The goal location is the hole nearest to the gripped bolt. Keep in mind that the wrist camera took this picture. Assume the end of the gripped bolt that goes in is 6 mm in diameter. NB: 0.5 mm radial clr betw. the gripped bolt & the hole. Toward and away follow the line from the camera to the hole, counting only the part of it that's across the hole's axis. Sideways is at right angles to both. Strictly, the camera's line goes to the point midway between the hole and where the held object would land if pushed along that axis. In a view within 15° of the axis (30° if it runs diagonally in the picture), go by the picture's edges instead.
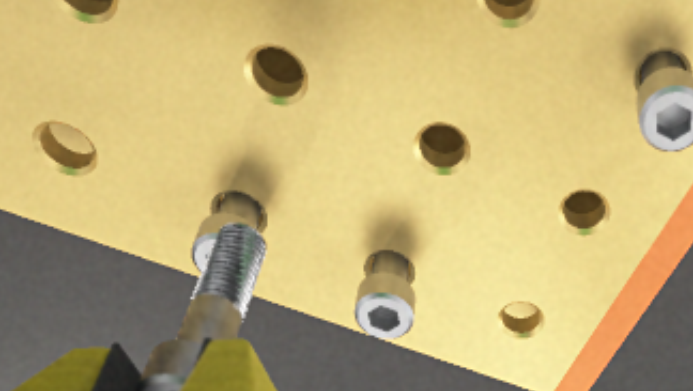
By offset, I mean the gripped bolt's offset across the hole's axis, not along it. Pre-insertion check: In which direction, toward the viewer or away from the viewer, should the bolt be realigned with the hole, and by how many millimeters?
Toward the viewer, 7 mm
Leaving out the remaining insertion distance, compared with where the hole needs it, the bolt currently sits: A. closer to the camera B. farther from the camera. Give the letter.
B
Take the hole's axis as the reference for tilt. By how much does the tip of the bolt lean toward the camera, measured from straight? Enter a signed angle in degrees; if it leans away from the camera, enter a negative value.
6°
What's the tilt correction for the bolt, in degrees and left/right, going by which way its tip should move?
2° left
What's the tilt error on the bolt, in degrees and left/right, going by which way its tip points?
2° right
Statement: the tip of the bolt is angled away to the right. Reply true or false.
true
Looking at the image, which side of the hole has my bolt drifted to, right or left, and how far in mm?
Right, 2 mm
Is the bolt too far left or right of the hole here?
right
